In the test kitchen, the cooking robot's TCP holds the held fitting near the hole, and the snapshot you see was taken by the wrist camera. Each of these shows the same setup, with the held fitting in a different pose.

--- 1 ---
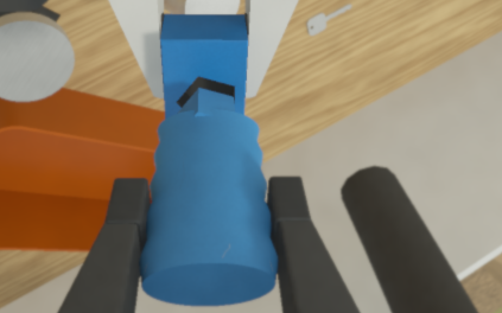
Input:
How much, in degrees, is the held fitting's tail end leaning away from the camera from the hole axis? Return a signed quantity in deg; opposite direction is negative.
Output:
0.0
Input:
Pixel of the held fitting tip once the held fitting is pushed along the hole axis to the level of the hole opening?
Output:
(208, 102)

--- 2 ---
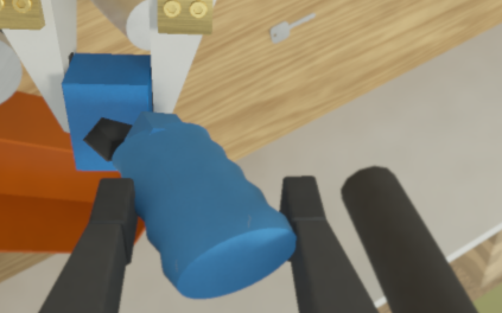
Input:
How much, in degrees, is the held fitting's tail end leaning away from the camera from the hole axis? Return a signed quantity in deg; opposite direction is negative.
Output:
-17.3
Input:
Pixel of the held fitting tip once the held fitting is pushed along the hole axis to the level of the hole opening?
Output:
(154, 121)

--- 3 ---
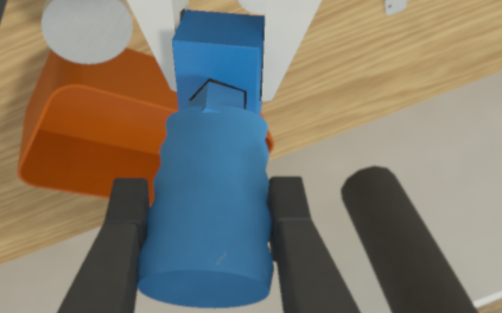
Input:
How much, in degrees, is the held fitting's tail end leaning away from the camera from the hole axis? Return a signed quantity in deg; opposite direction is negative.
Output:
-3.3
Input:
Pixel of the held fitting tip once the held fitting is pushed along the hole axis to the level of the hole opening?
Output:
(220, 97)

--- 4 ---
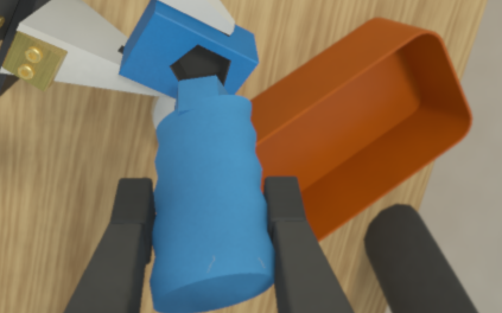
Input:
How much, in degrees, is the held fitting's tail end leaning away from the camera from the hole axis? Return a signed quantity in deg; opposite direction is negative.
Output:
6.0
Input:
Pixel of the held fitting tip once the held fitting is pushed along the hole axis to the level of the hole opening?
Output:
(201, 76)
